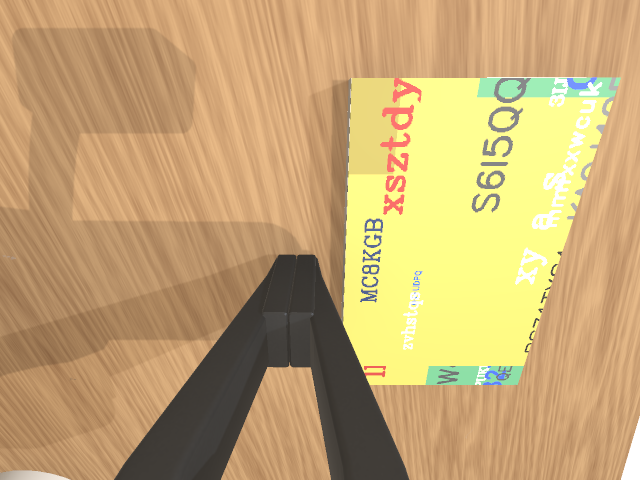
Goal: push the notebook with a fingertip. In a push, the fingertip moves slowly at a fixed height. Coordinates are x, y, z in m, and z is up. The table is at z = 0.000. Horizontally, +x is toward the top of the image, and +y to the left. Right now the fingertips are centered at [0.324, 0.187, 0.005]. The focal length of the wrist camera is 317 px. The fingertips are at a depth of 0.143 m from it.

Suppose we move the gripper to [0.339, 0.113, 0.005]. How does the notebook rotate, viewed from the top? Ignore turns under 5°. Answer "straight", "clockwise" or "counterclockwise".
straight

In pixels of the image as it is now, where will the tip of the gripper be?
[468, 248]
